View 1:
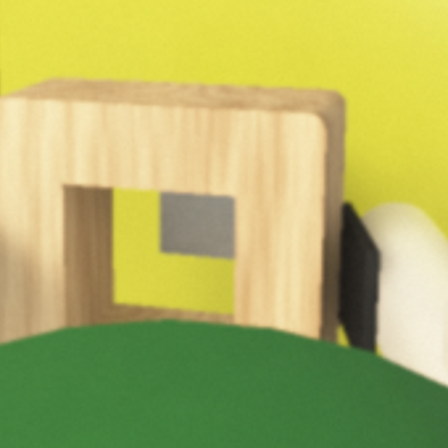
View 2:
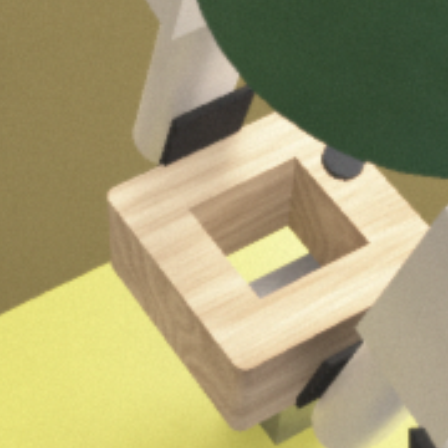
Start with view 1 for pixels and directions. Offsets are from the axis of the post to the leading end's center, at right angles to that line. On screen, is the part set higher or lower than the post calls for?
lower

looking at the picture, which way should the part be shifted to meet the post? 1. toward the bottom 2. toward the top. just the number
2

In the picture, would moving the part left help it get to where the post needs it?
No

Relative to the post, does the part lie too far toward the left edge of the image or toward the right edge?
It lies too far toward the left edge.

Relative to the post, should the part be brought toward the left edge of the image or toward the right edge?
It should be brought toward the right edge.
